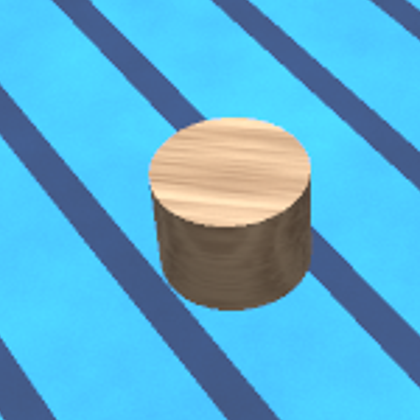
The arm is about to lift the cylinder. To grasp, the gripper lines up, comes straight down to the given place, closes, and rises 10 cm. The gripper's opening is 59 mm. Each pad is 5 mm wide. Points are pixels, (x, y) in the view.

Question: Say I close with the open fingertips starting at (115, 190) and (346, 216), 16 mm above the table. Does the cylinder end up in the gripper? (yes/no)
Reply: yes
